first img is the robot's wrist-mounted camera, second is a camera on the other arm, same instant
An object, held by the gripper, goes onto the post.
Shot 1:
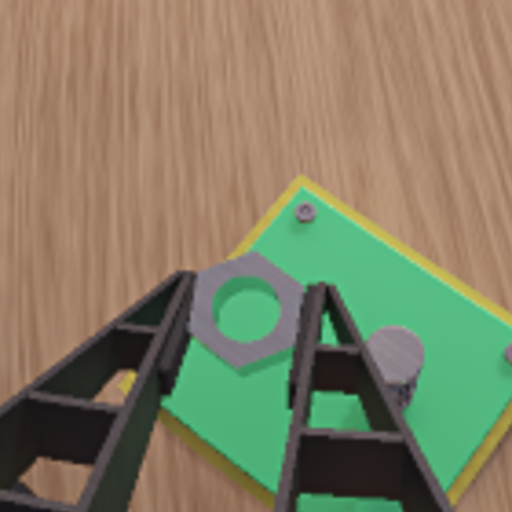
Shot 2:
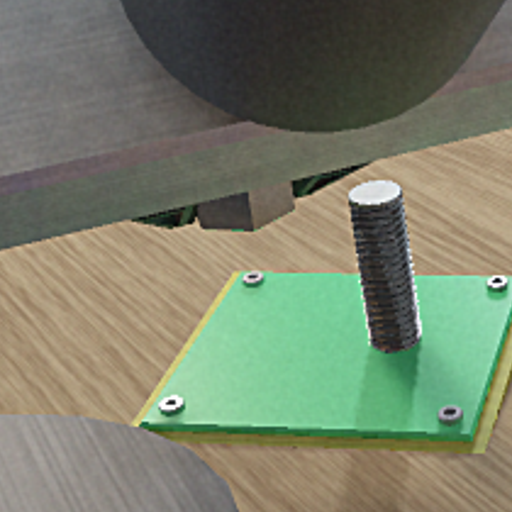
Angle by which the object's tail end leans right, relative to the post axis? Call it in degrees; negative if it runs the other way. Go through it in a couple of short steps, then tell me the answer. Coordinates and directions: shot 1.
Leading end at (251, 321)
10 mm back along its center line: (245, 308)
If it were straight, that would be at (244, 306)
The difference has a component of 1.0 px right
At about 5.59 px/mm, that's 1.0 / 5.59 = 0.2 mm
Its tail end leans asin(0.2 / 10) = 1° that way, so its leading end points left
Answer: 1
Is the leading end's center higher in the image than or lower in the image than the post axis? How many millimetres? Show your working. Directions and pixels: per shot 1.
Leading end at (251, 321), post at (393, 354)
Gap along the axis ≈ 1.7 mm
Pushed straight on, it lands at (251, 323)
Its miss has a component of 29.1 px toward the top of the picture
Scale that way ≈ 5.09 px/mm
Offset = 29.1 / 5.09 = 5.7 mm
Answer: higher, 5.7 mm
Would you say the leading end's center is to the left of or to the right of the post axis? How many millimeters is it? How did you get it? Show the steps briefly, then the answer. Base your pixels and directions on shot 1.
Leading end at (251, 321), post at (393, 354)
Gap along the axis ≈ 1.7 mm
Pushed straight on, it lands at (251, 323)
Its miss has a component of 142.3 px left
Scale that way ≈ 5.34 px/mm
Offset = 142.3 / 5.34 = 26.6 mm
Answer: left, 26.6 mm
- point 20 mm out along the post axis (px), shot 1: (397, 327)
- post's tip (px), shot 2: (374, 192)
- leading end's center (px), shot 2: (243, 208)
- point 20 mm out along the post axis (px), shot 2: (362, 105)
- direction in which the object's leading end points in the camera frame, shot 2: [0.03, 0.86, 0.50]
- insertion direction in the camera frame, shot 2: [0.06, 0.87, 0.48]
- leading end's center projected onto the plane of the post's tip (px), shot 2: (245, 215)
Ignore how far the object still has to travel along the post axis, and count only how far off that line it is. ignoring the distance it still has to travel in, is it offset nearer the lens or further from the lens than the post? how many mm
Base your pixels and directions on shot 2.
nearer the lens, 1.4 mm
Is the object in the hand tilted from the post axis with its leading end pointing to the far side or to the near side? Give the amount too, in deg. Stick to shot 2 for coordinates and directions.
far side, 2 degrees
